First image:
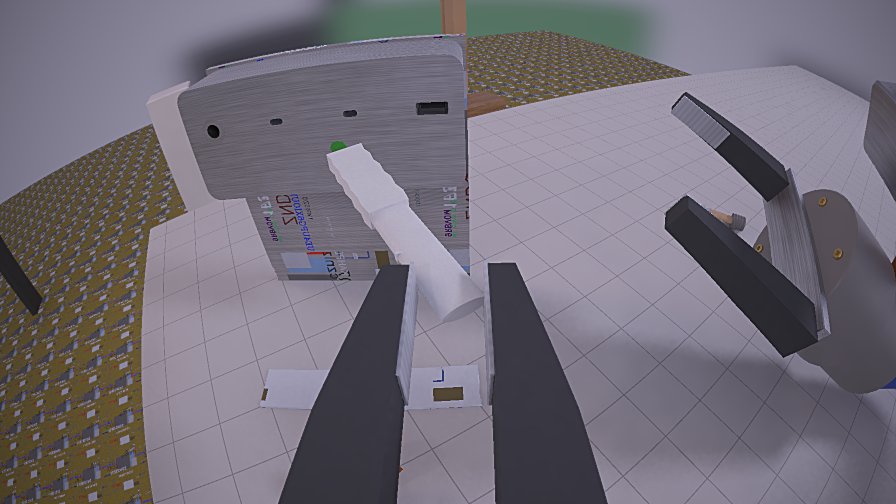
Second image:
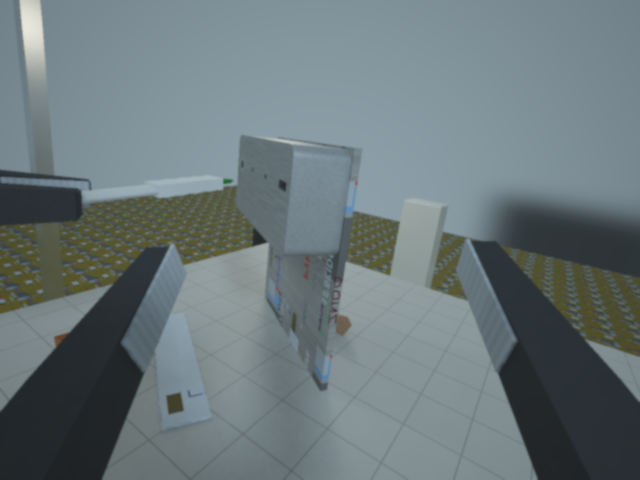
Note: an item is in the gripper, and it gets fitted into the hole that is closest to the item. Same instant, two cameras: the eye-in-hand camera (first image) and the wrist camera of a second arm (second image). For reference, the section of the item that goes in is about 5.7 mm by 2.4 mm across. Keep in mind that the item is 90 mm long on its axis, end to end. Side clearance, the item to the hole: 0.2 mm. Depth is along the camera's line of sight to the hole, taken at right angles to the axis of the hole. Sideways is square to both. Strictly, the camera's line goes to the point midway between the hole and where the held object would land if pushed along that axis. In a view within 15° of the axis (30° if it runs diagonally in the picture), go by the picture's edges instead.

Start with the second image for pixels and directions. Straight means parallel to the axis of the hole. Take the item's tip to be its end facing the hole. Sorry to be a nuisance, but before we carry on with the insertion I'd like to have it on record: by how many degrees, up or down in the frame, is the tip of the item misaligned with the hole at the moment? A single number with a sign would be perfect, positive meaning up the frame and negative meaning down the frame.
+7.4°

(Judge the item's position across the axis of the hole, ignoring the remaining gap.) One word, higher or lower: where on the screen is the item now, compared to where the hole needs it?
lower

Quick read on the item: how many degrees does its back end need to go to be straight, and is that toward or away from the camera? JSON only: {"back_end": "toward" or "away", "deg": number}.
{"back_end": "away", "deg": 31.2}

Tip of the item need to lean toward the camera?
Yes

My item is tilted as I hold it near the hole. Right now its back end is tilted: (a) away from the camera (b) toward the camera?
b

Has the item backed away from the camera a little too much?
Yes

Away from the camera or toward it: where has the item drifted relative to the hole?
Away from it
